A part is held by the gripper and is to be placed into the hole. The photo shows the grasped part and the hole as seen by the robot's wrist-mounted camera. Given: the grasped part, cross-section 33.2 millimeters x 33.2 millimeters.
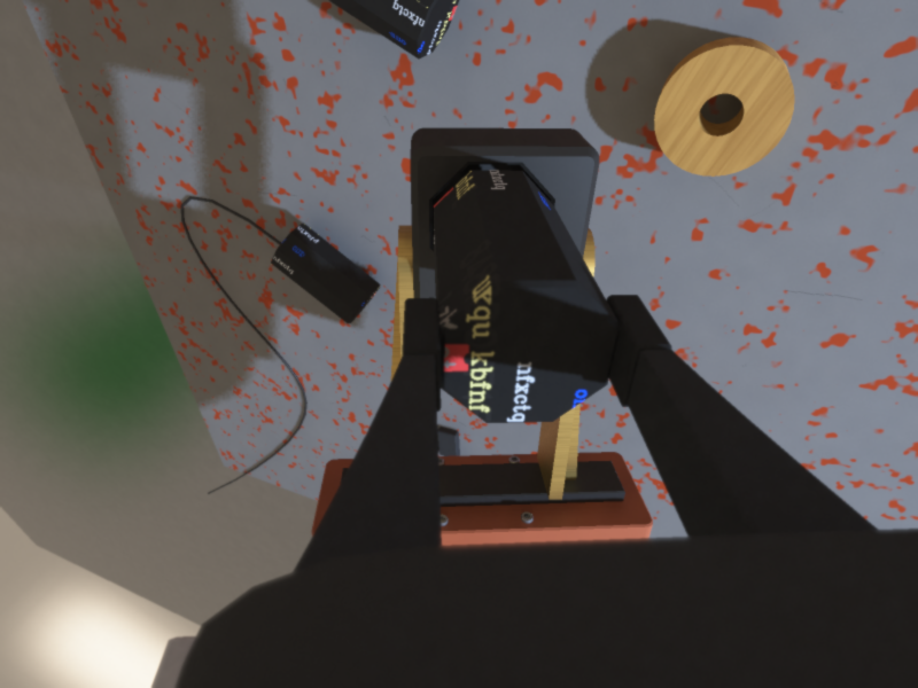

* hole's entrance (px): [491, 224]
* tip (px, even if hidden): [492, 228]
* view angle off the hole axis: 23.8°
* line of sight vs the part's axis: 24.0°
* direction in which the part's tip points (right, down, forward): [-0.05, -0.57, 0.82]
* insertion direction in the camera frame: [-0.05, -0.57, 0.82]
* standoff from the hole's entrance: 2.7 mm
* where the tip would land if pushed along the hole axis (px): [491, 224]
